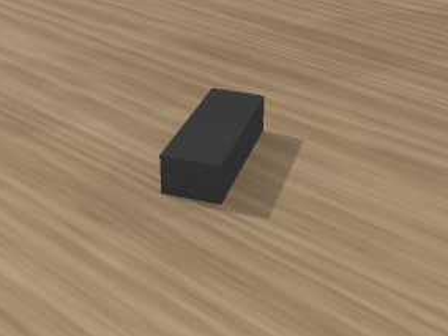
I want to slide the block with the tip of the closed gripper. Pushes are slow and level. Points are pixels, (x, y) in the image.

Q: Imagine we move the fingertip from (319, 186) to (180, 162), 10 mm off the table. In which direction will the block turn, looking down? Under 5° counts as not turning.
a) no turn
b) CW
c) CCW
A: b

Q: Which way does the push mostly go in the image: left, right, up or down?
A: left
